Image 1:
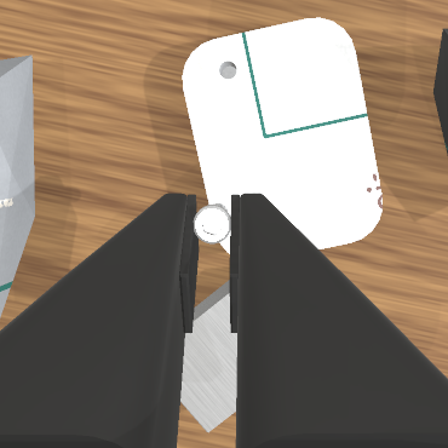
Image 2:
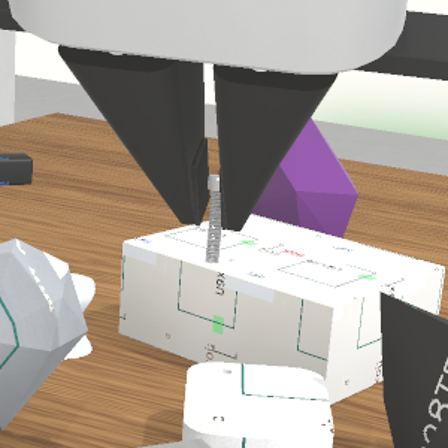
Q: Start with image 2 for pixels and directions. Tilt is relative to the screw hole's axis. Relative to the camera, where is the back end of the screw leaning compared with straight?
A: Away from the camera

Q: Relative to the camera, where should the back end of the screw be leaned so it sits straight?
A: Toward the camera

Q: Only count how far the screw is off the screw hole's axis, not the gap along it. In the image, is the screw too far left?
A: Yes

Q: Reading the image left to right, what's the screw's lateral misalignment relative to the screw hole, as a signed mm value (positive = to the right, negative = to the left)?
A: -6.4 mm

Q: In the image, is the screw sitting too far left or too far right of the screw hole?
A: Left

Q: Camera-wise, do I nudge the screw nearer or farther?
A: farther

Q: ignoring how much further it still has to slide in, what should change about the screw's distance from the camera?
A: make it farther
